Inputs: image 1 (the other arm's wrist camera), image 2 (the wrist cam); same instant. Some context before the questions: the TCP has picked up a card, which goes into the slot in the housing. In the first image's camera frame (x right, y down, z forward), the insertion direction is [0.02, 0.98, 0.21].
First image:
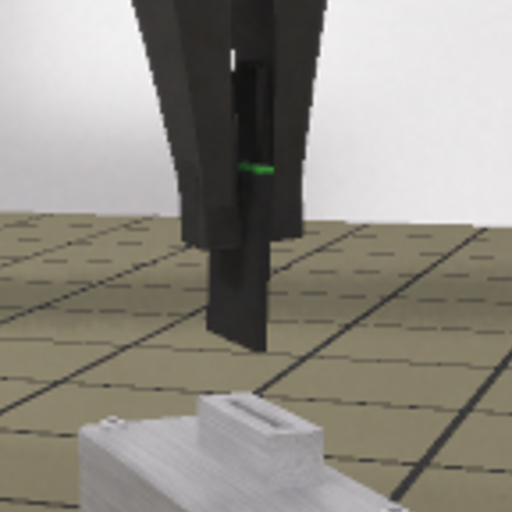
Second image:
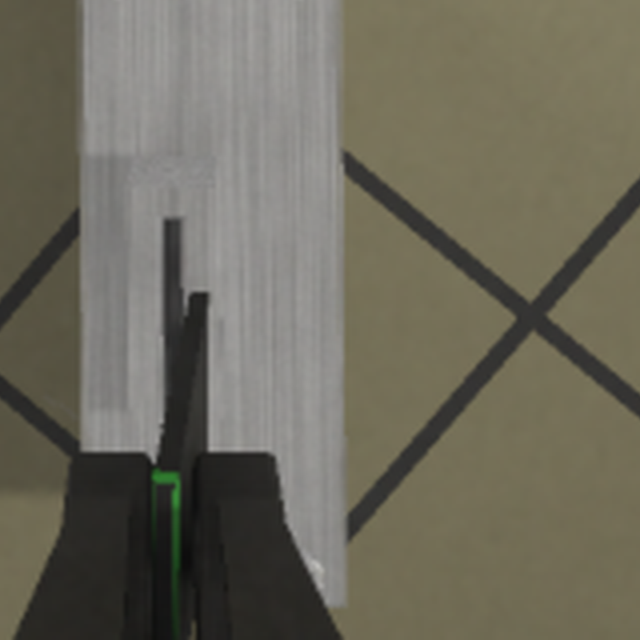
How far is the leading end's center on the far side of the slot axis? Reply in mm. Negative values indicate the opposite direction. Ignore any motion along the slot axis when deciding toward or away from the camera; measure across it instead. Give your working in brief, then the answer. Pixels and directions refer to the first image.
The first image: leading end at (235, 341), slot at (258, 412)
The second image: leading end at (198, 400), slot at (172, 322)
Let g be the gap along the axis, d the offset away from the first image's camera, and s the offset to the right in the first image
s ≈ -4.1 mm
In the first image it looks 12.7 mm out along the axis: 0.97 g + 0.23 d = 12.7
In the second image it looks 7.1 mm out along the axis: 0.46 g + 0.86 d - 0.22 s = 7.1
Solving: g = 13.0 mm, d = 0.2 mm
Final answer: 0.2
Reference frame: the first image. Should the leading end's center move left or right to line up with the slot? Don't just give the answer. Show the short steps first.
Leading end at (235, 341), slot at (258, 412)
Gap along the axis ≈ 13.0 mm
Pushed straight in, it lands at (235, 412)
Its miss has a component of 23.0 px left
Scale that way ≈ 5.55 px/mm
Offset = 23.0 / 5.55 = 4.1 mm
Final answer: Right
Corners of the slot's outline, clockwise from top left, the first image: (226, 399), (238, 398), (292, 426), (279, 428)
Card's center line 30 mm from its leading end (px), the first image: (241, 173)
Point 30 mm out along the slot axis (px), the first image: (258, 247)
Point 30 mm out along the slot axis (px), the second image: (150, 481)
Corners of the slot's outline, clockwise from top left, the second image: (161, 221), (181, 221), (184, 423), (163, 422)
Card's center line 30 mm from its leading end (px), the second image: (166, 603)
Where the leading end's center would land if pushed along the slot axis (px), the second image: (204, 337)
